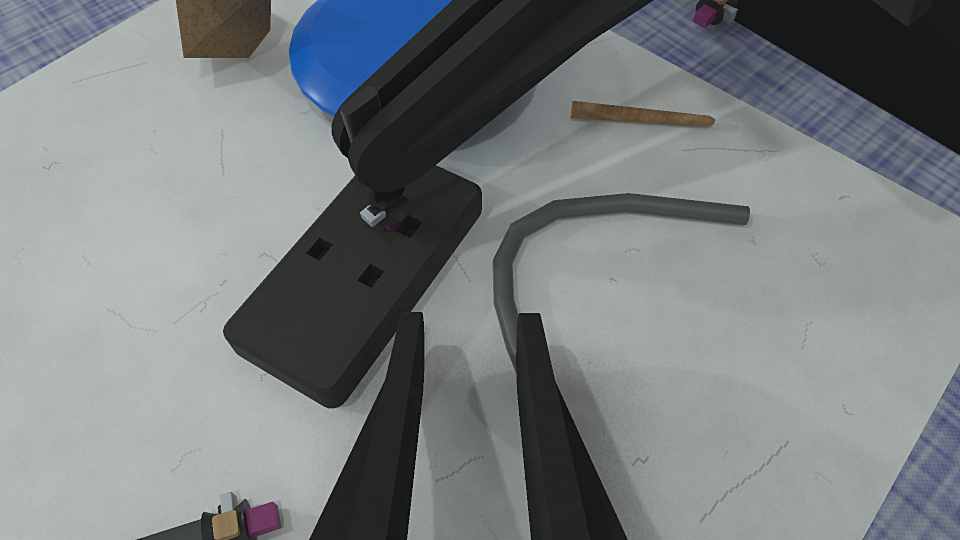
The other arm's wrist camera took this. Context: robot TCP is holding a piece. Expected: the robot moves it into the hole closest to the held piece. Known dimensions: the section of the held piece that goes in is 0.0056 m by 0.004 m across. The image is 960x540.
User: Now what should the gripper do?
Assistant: Swing the piece's back end 3 degrees right and 2 degrees to the far side, pivoting on its tip. Twist it 15 degrees counterclockwise, as seen from its back end. Move the piece 4.2 mm right and 1.7 mm to the near side. Then slide it straight in.

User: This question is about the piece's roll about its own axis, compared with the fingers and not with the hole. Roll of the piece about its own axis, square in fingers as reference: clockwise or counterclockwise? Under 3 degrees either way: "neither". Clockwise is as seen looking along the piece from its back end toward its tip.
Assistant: counterclockwise
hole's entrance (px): (409, 226)
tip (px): (394, 222)
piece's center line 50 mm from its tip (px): (359, 102)
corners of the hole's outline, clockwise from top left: (408, 215), (422, 222), (410, 237), (396, 230)
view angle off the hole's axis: 36 degrees

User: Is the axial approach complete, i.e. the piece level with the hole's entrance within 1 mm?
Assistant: yes
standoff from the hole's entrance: 0.6 mm
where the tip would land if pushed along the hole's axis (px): (394, 224)
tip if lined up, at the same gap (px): (409, 225)
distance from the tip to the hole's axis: 4.5 mm
